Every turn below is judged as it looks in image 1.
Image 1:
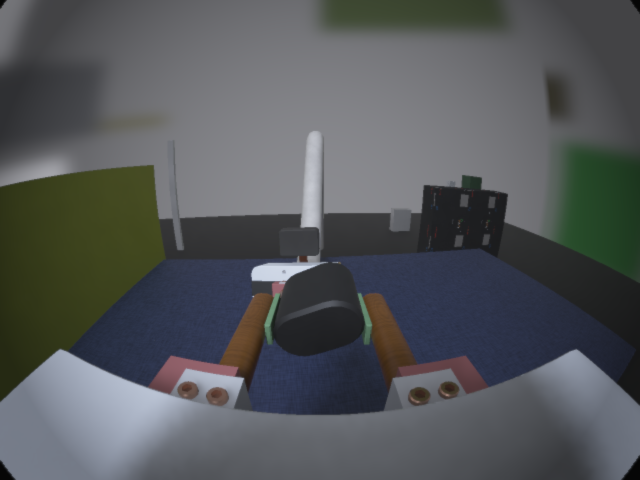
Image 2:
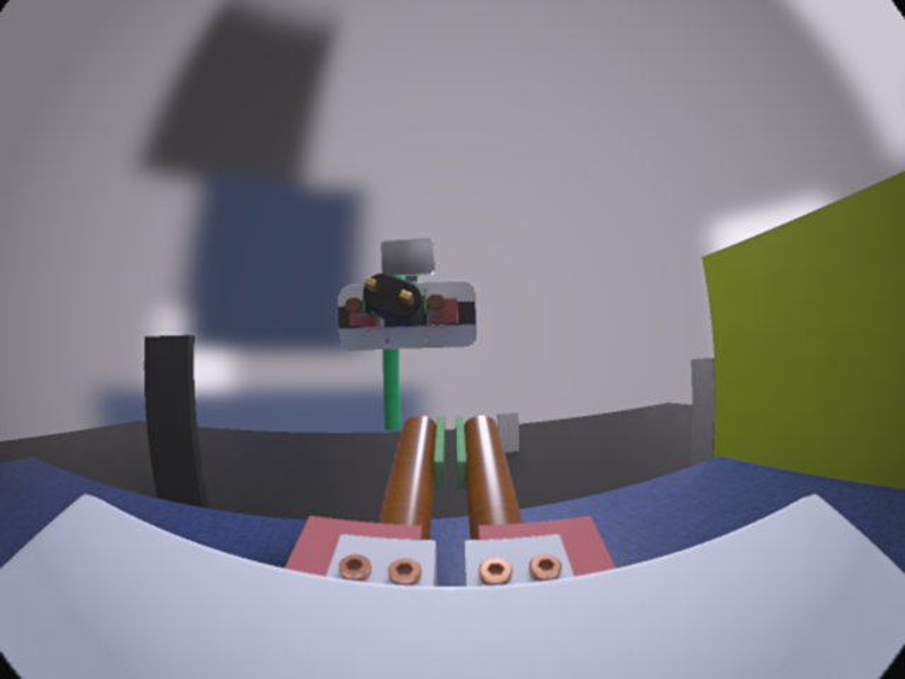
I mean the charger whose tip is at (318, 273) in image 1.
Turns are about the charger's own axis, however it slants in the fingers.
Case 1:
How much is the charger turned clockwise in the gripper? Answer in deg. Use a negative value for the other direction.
-23
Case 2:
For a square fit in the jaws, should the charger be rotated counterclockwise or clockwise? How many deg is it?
23 degrees clockwise
